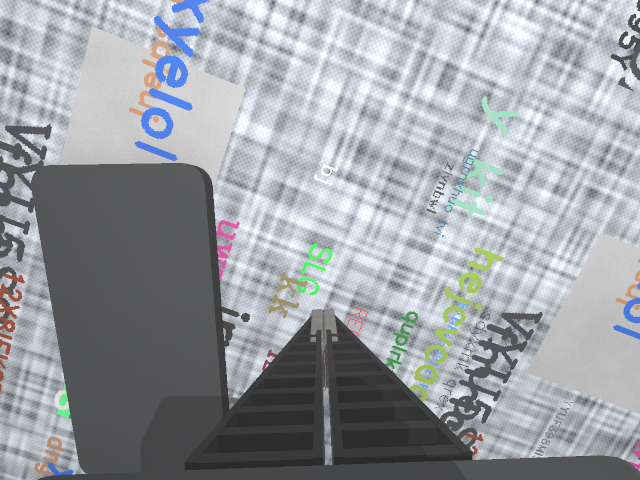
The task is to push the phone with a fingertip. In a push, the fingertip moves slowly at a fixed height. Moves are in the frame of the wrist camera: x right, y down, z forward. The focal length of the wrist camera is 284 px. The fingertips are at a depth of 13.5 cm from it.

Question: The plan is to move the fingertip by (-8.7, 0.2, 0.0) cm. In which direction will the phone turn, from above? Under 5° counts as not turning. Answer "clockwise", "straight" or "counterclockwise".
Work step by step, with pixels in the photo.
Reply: The push goes from (323, 326) to (140, 330).
In the photo, it goes mostly left.
The center of mass is at (142, 330).
The push's line passes through the center of mass.
Pushing left, through the center of mass, slides it with almost no turn.
Answer: straight

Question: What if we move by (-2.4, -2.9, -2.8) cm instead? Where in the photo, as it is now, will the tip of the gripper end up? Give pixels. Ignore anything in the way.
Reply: (260, 272)

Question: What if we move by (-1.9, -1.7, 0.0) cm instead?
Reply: (284, 290)

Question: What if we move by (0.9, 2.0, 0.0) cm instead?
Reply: (343, 369)
